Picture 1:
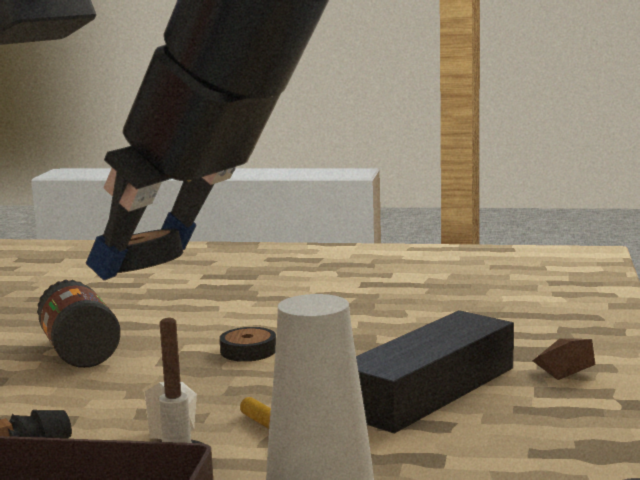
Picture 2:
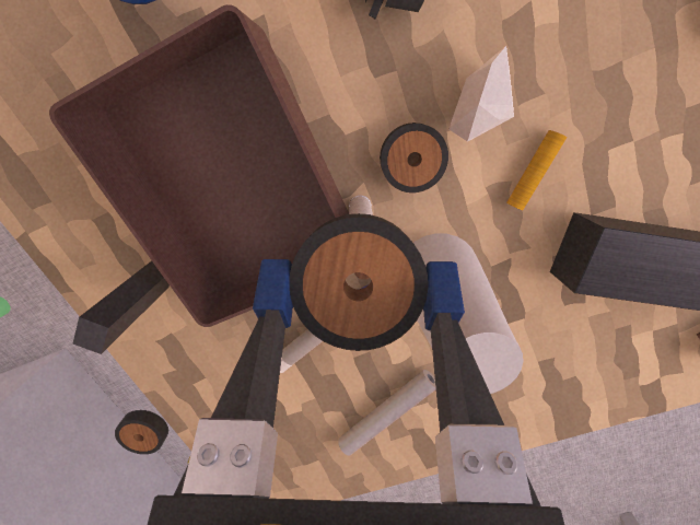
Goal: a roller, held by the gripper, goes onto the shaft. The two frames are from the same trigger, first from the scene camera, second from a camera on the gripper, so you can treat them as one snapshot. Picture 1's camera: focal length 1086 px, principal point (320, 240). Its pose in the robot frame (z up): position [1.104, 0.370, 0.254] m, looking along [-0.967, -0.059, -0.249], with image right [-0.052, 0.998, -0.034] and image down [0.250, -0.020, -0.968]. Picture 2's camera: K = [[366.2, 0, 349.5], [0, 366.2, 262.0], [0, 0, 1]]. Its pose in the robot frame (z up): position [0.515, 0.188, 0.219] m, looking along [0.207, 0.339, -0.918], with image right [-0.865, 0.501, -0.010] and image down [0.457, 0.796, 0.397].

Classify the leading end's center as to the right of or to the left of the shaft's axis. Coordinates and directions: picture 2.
left
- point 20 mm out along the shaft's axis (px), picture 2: (365, 292)
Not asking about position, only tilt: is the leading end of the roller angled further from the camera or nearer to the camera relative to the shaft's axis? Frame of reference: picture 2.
further
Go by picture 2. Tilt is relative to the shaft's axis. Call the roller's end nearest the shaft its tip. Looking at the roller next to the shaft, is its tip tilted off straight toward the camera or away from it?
Its tip is tilted off away from the camera.
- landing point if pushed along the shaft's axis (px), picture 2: (357, 245)
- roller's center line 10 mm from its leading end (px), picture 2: (358, 284)
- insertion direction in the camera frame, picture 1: [0.03, 0.97, 0.25]
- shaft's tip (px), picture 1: (167, 319)
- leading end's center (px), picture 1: (142, 262)
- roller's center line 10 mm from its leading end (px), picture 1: (138, 244)
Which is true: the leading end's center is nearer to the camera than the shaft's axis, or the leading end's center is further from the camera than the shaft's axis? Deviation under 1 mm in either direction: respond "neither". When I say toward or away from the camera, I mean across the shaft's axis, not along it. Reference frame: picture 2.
nearer
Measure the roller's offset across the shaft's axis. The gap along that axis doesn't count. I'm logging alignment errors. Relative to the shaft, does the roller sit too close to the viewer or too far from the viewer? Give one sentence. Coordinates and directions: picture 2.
It sits too close to the viewer.
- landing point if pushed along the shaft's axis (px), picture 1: (146, 317)
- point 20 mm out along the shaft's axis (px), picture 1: (165, 284)
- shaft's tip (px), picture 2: (364, 271)
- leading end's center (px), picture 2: (358, 276)
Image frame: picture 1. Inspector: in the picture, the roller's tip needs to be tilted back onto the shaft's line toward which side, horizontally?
Left
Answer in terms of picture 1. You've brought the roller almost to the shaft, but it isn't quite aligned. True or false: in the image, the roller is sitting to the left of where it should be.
True
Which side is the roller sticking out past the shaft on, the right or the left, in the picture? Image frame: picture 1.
left
